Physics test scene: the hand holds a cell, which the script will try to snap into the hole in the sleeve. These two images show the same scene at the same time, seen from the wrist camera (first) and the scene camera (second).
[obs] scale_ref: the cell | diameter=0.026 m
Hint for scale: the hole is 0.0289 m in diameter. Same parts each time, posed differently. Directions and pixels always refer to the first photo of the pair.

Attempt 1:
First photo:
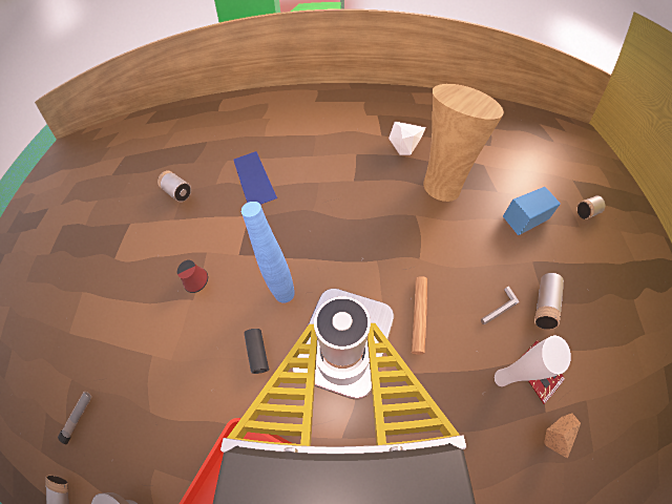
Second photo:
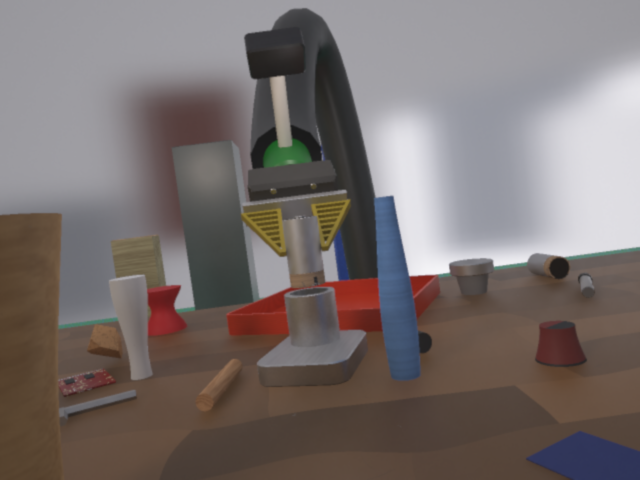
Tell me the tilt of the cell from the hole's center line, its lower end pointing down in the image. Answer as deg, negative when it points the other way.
0.0

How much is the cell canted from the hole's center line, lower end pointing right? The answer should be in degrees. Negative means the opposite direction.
0.0

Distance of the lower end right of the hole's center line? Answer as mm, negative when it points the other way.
0.0
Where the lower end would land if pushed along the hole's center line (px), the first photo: [342, 350]
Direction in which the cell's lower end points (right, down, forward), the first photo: [0.02, 0.55, 0.84]

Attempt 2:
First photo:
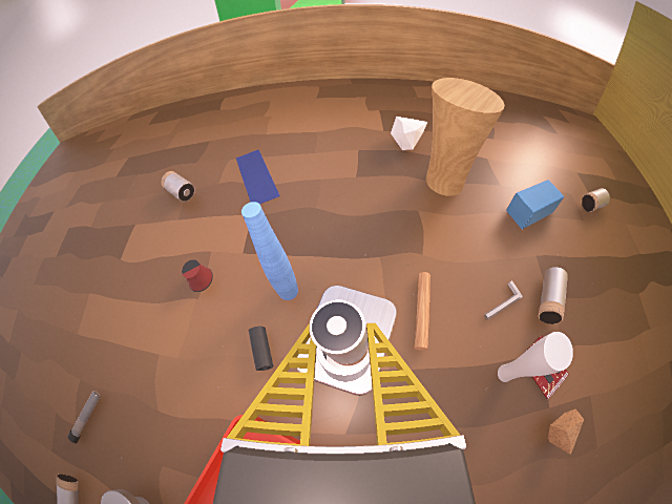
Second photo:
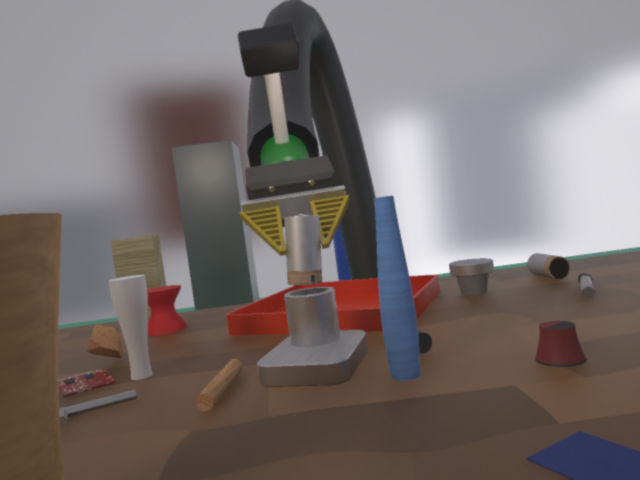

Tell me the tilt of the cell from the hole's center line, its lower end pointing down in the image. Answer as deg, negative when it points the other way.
-3.1

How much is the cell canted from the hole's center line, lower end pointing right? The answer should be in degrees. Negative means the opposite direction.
+4.9

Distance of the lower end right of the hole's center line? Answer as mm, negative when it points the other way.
+2.3
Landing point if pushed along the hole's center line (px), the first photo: [348, 347]
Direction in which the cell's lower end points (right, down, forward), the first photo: [0.14, 0.48, 0.87]

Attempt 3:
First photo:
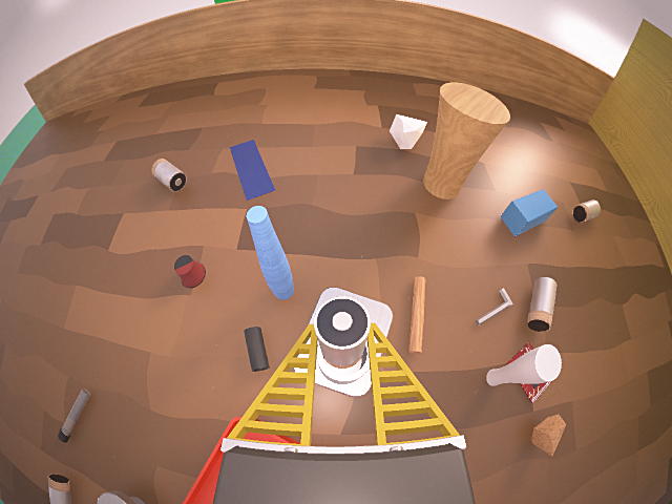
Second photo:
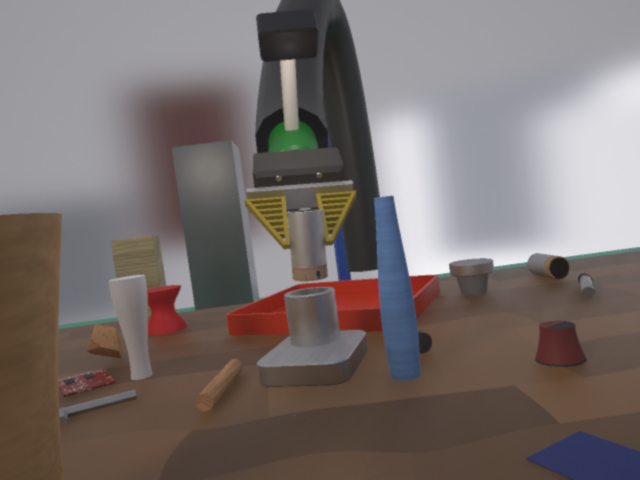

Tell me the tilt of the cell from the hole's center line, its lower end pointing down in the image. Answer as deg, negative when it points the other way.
+3.9

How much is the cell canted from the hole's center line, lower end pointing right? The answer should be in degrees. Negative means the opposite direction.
+2.7

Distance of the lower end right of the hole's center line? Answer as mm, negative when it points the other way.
-2.1
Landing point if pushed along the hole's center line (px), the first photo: [341, 351]
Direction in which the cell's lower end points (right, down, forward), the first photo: [0.02, 0.55, 0.84]
